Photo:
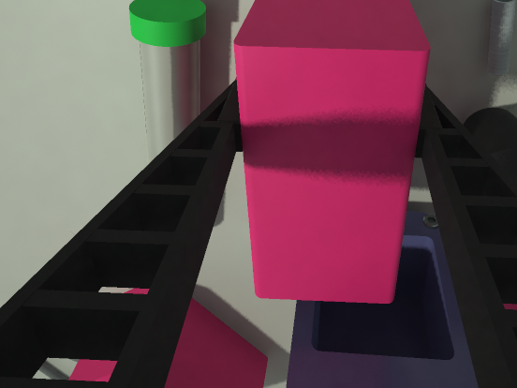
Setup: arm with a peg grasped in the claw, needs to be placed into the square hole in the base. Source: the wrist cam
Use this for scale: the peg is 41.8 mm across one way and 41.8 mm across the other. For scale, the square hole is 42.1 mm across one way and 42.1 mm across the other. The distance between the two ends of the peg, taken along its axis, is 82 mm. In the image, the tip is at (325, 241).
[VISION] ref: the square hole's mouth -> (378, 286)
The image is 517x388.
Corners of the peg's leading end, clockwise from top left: (272, 193), (381, 197), (395, 304), (253, 298)
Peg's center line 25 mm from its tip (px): (327, 185)
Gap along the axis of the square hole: 12.1 mm
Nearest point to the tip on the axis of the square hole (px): (381, 263)
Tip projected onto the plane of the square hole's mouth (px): (325, 264)
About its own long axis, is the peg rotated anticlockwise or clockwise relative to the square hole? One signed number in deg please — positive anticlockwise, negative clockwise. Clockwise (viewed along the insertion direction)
2
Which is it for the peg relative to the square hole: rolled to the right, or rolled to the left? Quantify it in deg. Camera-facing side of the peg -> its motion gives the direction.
2 degrees right
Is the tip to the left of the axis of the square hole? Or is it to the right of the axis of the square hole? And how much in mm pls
18.4 mm left
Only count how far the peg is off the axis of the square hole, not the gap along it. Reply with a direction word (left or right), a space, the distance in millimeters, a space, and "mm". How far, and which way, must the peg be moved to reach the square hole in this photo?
right 18.4 mm
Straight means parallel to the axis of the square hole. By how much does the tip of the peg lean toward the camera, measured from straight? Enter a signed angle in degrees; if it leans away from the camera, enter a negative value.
2°
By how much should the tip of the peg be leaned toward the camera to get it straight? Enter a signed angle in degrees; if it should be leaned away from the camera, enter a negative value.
-2°
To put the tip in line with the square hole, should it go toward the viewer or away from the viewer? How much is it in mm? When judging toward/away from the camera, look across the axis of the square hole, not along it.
6.4 mm toward
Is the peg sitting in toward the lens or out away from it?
out
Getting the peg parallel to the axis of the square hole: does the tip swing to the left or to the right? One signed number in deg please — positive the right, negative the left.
1
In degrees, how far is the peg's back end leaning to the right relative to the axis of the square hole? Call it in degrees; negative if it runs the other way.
1
